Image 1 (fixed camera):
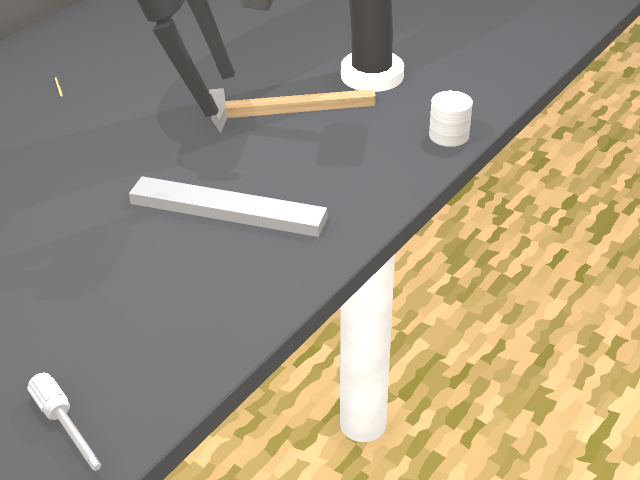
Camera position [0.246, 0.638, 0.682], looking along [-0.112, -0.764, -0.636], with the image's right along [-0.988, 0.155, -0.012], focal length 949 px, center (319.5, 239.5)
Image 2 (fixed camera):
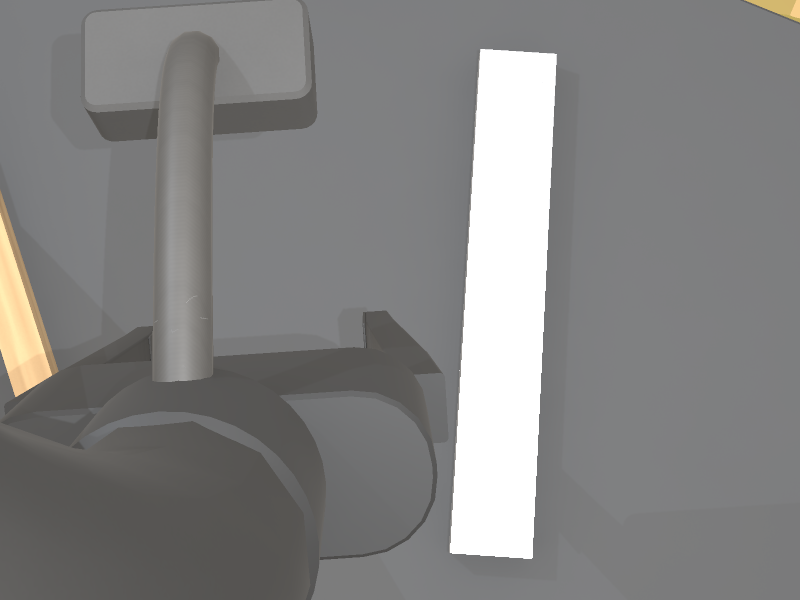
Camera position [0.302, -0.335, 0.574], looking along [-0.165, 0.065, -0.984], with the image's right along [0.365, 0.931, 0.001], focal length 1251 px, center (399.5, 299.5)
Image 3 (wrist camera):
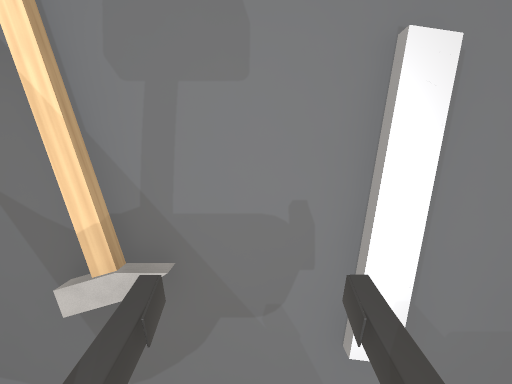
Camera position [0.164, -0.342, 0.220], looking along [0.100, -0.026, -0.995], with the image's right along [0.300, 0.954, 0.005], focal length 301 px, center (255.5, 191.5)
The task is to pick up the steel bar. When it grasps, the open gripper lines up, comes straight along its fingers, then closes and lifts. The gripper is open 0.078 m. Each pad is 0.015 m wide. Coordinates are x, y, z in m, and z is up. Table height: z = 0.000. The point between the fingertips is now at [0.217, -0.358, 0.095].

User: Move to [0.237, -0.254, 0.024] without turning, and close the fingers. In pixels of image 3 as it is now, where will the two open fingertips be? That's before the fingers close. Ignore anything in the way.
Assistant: [354, 226] and [471, 226]

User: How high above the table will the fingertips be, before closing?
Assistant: 0.024 m

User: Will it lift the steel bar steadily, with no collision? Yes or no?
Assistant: No

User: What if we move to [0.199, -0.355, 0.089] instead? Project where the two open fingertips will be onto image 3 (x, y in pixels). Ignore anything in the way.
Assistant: [160, 243] and [335, 243]

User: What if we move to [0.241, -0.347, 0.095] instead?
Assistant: [205, 332] and [383, 332]
